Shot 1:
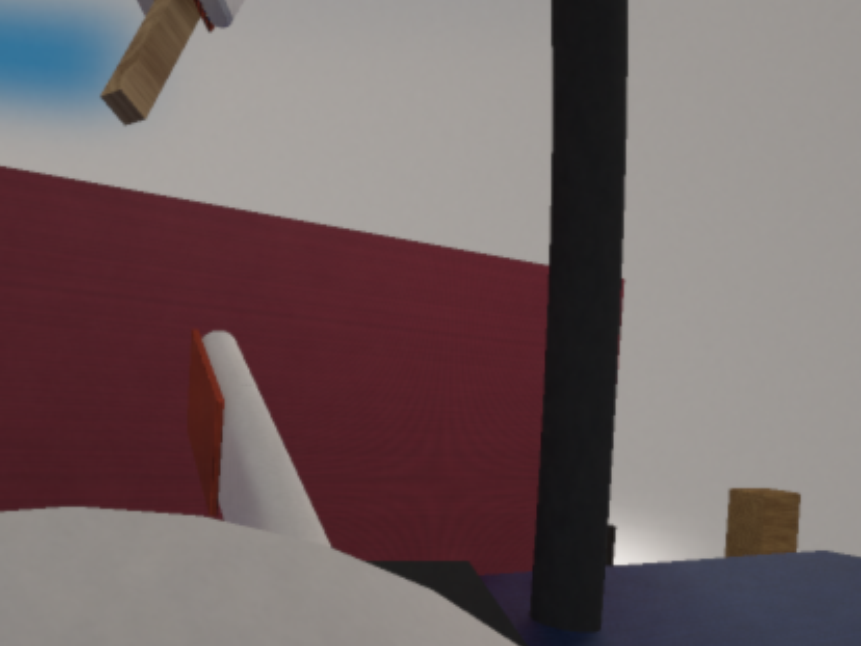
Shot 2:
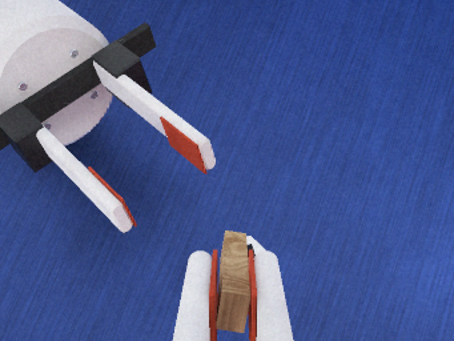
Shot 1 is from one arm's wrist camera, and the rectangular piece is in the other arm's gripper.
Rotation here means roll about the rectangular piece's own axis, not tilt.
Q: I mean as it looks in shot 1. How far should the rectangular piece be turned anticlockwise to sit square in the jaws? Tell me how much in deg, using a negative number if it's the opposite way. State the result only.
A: -9
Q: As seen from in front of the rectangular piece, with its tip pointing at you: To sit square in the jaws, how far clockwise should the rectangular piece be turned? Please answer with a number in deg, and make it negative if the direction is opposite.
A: +9
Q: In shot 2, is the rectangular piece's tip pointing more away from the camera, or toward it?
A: away
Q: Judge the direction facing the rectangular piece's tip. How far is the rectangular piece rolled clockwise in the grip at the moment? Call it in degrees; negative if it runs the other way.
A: -9
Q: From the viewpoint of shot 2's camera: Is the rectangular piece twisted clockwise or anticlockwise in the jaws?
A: clockwise
